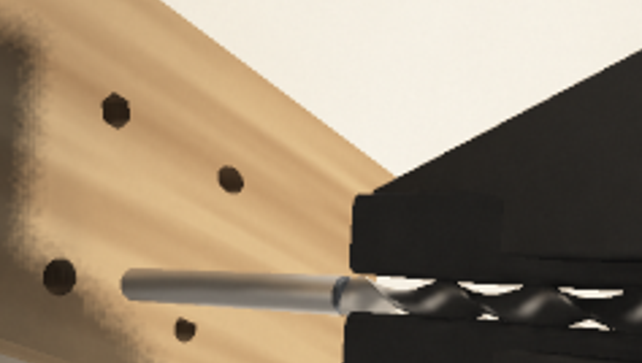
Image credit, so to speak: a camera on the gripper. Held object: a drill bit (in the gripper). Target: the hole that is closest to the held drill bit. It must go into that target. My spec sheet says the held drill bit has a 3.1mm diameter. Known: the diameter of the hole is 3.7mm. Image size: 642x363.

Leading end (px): (132, 284)
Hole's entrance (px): (59, 277)
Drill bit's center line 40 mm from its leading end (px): (492, 303)
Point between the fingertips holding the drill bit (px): (404, 296)
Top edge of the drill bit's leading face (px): (133, 267)
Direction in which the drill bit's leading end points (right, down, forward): [-0.80, -0.04, 0.60]
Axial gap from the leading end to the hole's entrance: 8.3 mm
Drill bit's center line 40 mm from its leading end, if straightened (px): (497, 316)
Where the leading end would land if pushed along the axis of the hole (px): (79, 279)

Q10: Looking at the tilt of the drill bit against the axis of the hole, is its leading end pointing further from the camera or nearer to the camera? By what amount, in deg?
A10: Further, 1.1°

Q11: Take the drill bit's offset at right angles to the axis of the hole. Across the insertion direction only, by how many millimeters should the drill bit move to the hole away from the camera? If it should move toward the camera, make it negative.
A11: -2.2 mm

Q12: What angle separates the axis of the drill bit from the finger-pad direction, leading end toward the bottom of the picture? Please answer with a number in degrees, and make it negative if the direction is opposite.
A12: 0.8

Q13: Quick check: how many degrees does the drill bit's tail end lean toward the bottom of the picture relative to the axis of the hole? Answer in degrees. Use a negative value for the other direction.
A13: -1.2

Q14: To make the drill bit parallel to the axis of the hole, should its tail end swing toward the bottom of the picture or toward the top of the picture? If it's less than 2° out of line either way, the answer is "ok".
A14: ok
